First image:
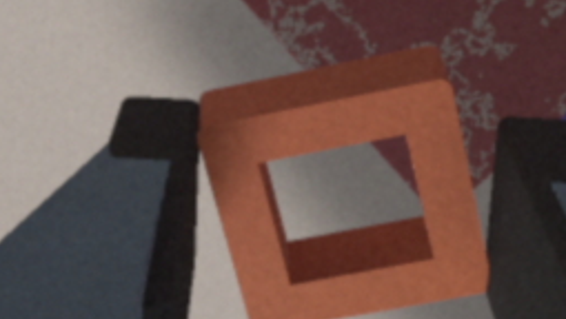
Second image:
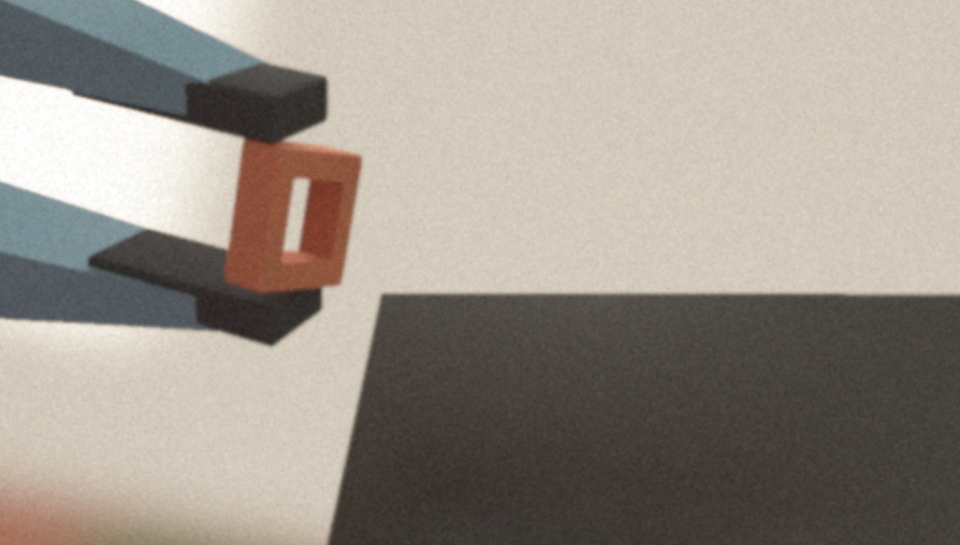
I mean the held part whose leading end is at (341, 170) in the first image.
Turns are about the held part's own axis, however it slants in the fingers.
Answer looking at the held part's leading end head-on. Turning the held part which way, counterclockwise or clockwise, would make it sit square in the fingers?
counterclockwise

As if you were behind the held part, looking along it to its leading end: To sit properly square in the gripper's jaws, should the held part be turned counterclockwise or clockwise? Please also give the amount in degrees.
clockwise, 15 deg
